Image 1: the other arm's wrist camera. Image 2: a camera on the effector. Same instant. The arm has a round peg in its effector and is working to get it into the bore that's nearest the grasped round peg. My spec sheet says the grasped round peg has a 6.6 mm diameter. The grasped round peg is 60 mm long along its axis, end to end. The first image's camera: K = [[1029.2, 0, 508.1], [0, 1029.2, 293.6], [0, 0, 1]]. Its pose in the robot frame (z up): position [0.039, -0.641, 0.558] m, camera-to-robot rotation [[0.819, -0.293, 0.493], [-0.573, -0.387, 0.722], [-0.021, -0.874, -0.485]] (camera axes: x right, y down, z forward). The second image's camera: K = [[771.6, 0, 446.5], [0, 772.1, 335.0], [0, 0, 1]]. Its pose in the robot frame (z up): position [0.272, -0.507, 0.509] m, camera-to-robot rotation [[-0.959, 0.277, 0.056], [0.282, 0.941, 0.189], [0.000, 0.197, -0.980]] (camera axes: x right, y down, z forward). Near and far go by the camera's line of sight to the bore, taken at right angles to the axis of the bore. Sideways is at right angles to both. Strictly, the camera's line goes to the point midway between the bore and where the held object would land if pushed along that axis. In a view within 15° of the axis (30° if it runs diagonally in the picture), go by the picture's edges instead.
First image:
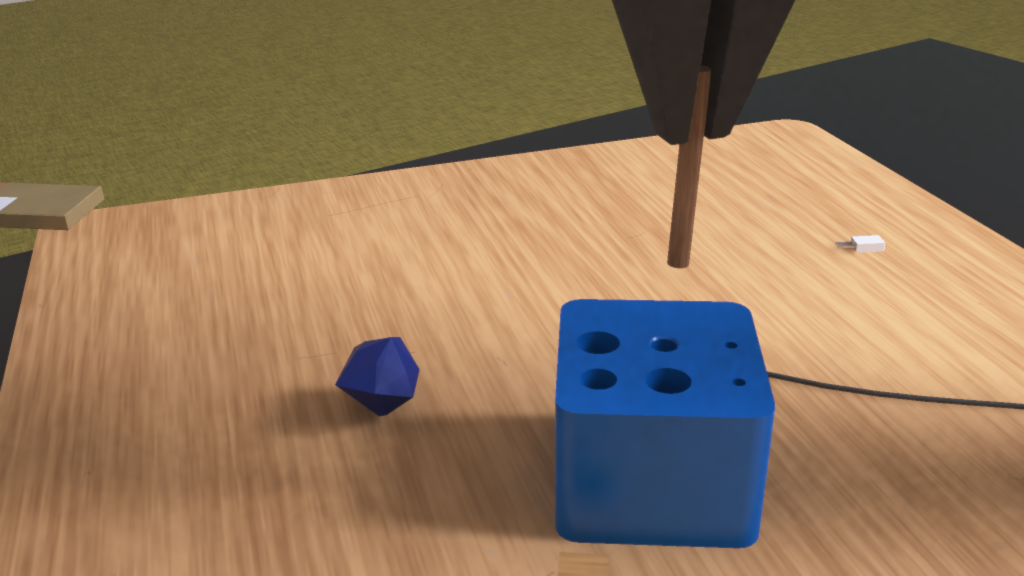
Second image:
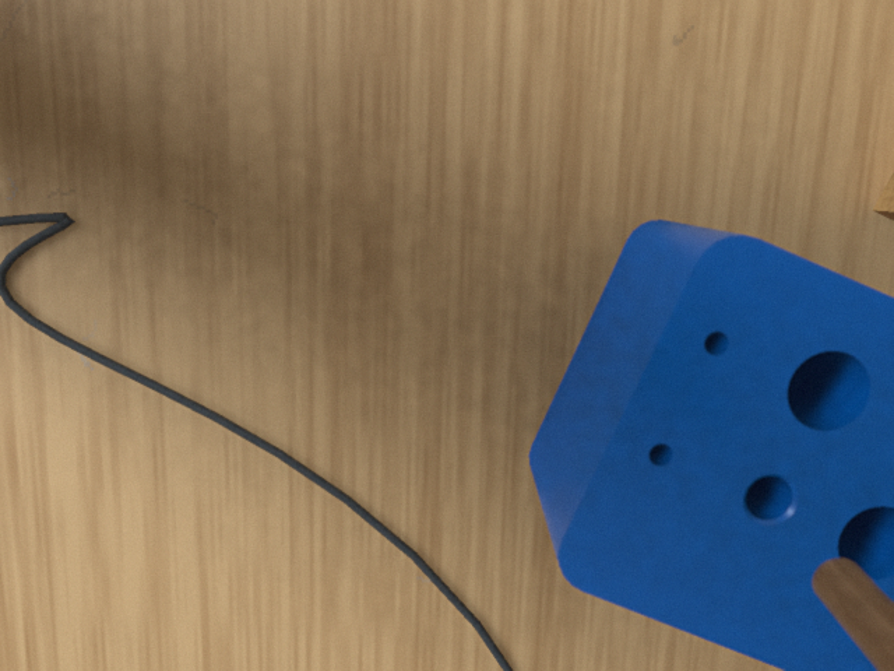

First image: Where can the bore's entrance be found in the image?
(664, 343)
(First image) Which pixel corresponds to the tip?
(678, 263)
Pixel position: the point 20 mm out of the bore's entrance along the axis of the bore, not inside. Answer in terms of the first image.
(667, 288)
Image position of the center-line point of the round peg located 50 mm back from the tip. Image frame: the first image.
(695, 103)
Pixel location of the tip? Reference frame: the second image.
(837, 580)
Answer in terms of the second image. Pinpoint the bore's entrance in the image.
(770, 499)
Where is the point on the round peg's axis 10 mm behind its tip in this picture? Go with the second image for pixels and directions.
(874, 622)
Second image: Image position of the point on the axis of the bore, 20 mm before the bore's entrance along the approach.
(827, 555)
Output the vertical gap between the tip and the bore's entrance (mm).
28 mm
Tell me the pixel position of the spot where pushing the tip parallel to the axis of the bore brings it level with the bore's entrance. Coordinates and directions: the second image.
(755, 496)
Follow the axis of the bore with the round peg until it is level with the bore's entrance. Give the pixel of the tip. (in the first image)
(672, 343)
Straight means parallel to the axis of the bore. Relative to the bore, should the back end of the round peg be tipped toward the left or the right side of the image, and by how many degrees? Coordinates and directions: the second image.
Toward the right side, 2 degrees
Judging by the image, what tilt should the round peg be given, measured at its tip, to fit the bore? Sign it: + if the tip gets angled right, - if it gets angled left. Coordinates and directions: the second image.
-2°
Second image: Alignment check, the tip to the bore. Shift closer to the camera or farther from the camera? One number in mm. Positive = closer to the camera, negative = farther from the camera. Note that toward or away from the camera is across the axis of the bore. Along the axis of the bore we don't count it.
-2
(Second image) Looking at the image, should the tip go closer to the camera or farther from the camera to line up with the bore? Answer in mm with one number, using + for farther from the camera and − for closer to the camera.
+2
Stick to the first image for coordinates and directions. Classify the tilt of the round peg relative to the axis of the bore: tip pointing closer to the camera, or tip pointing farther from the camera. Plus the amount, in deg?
Closer, 1°
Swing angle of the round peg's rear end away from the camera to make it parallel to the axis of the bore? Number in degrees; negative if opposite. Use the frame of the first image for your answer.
-1
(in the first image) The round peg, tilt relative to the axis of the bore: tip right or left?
Left
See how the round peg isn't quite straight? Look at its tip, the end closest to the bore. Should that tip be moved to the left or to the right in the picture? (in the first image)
Right
